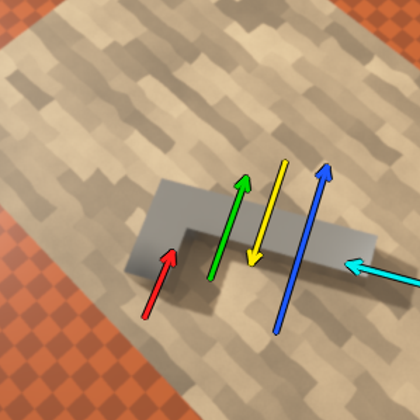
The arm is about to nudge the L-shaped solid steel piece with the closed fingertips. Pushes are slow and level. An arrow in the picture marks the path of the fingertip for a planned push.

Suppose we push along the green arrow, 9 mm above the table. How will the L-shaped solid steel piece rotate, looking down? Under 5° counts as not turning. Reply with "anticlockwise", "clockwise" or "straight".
clockwise
